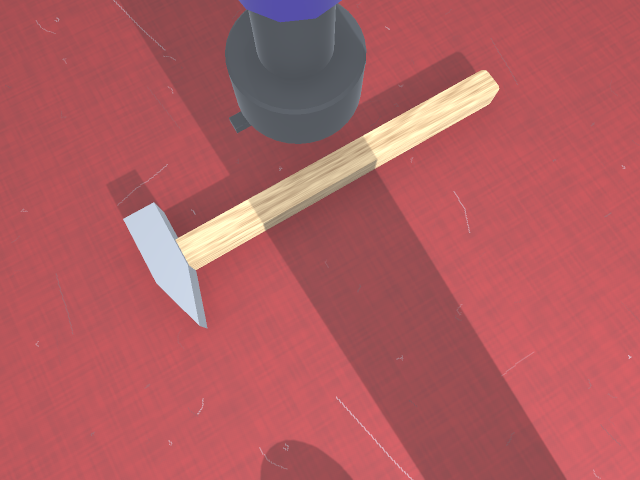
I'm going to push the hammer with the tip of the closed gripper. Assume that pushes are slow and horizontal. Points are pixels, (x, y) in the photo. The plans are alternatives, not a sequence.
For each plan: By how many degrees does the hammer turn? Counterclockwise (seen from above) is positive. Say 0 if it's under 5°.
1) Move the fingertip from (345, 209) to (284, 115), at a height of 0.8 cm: 34
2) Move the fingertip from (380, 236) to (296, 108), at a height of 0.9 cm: 31
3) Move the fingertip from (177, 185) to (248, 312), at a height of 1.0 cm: -38
